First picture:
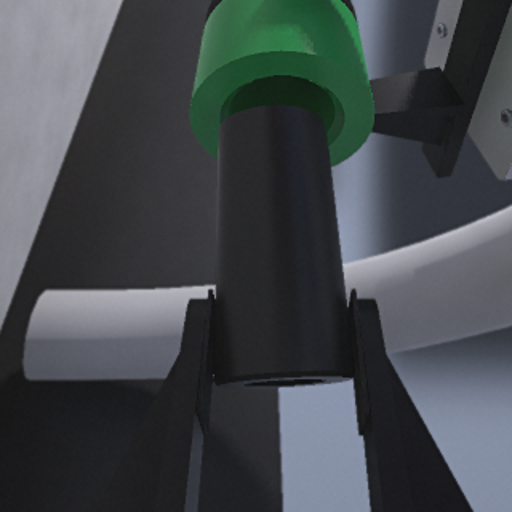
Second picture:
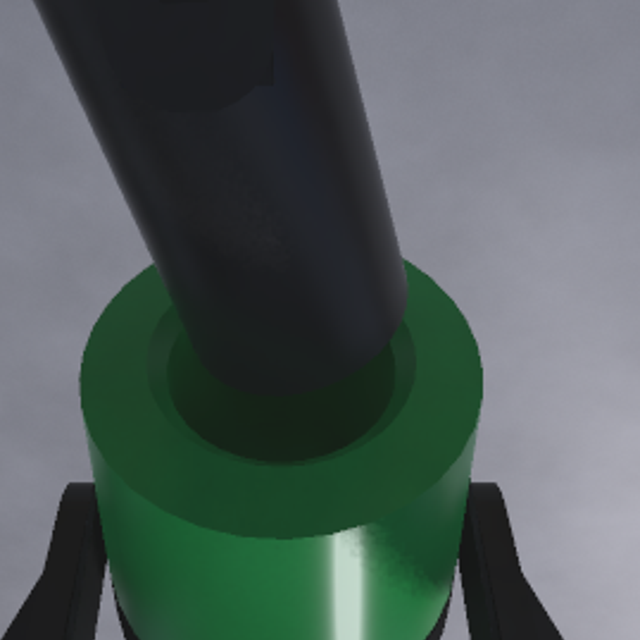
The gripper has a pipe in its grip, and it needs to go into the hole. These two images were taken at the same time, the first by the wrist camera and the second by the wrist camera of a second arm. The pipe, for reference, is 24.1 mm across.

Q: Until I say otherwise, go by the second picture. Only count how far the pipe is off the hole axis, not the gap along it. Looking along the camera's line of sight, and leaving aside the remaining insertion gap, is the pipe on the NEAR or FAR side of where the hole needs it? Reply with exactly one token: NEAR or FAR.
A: FAR

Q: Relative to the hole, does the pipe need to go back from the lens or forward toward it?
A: Forward toward the lens, 2.2 mm.

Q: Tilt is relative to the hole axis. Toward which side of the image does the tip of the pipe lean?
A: Right

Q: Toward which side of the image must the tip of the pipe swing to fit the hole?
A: Left

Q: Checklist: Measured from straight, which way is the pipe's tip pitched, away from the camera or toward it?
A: The tip is pitched 3.2° away from the camera.

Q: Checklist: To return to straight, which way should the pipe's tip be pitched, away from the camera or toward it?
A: The tip should be pitched 3.2° toward the camera.

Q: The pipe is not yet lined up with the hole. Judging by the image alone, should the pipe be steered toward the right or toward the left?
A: Toward the left

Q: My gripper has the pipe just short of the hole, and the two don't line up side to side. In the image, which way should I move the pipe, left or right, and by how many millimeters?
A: Left, 1.8 mm

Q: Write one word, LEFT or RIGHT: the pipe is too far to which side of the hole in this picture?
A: RIGHT
